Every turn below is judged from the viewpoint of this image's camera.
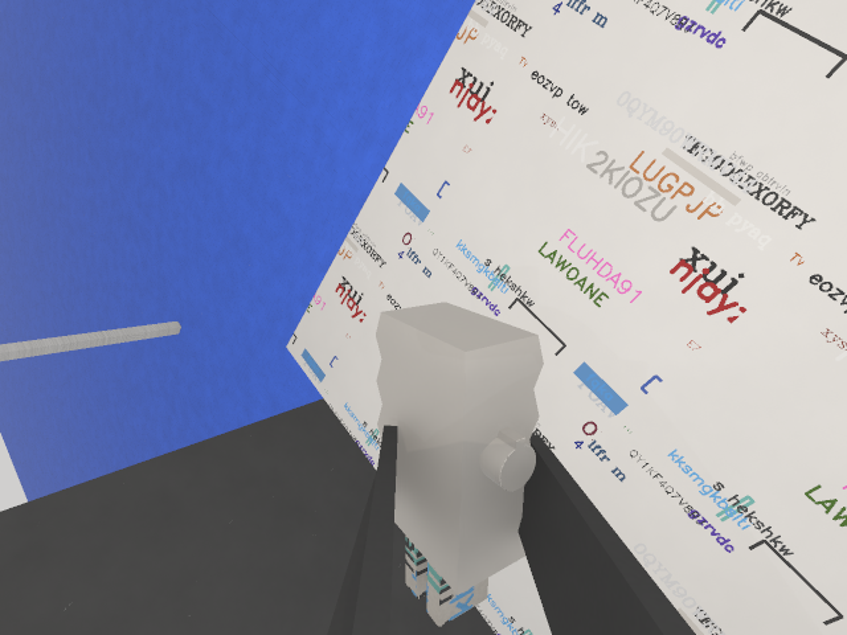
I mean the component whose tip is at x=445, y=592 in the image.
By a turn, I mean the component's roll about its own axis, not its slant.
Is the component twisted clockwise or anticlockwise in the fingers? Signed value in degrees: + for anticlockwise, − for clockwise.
32.0
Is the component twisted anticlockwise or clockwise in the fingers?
anticlockwise
